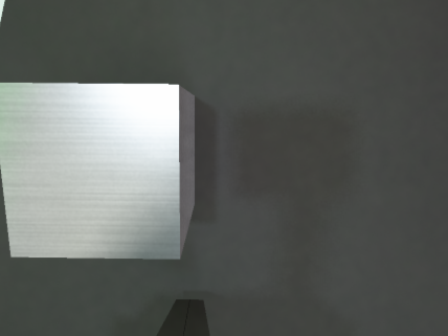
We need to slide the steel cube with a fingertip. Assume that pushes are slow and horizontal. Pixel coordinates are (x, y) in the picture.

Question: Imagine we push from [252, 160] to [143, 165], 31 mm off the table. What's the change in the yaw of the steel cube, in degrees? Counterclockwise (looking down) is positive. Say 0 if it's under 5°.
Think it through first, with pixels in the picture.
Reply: In the picture, it goes mostly left.
The center of mass is at [121, 160]. Projected to the push's height, it's at [108, 166].
The push's line passes through the center of mass.
Pushing left, through the center of mass, slides it with almost no turn.
Answer: 0
